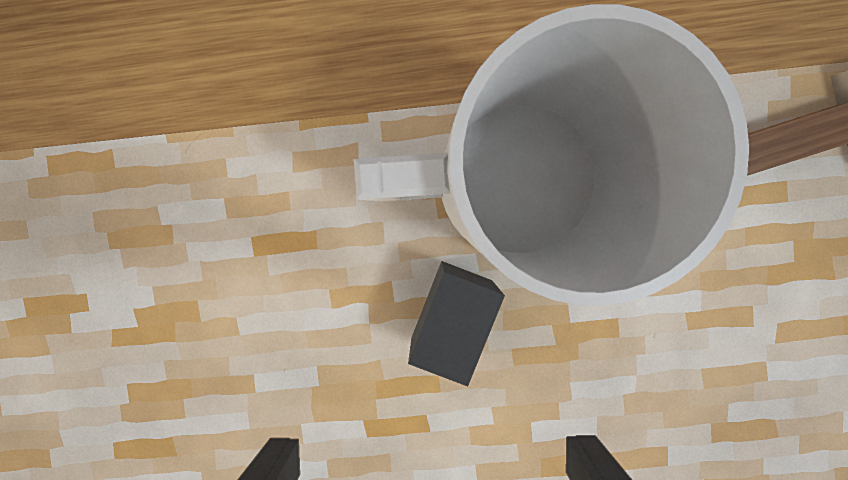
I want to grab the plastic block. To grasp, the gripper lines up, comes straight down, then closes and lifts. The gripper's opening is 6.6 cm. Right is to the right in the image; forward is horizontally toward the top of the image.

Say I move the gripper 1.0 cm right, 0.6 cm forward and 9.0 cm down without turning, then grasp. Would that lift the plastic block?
Yes.

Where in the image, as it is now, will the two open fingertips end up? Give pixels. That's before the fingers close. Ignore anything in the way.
(380, 329) and (526, 328)

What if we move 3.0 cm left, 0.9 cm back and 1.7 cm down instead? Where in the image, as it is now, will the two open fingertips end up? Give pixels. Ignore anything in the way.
(217, 449) and (443, 447)

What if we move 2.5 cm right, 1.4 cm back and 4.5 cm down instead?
(407, 422) and (594, 421)

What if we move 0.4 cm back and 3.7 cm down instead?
(333, 403) and (531, 401)
